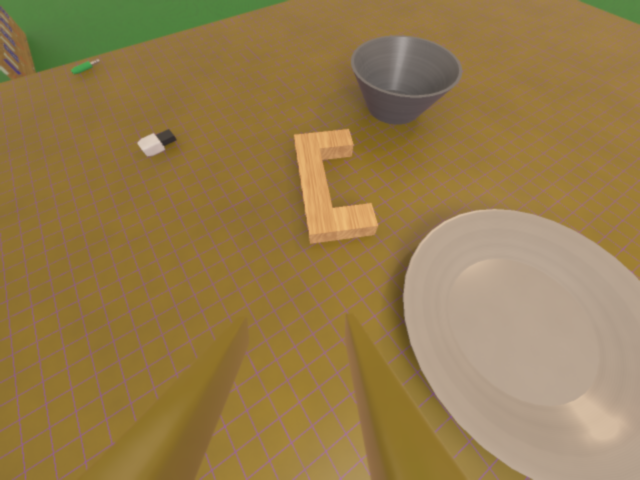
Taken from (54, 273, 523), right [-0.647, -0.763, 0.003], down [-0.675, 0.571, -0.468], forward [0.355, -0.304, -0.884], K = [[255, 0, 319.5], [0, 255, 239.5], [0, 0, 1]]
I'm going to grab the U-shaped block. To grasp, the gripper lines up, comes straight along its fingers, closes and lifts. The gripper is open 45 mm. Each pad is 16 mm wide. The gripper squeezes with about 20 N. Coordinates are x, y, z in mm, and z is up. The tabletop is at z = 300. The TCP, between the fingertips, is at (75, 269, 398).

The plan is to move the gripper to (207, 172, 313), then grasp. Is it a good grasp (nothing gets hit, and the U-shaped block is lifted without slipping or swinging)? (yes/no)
no

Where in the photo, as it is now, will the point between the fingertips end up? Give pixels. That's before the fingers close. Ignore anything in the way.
(299, 180)
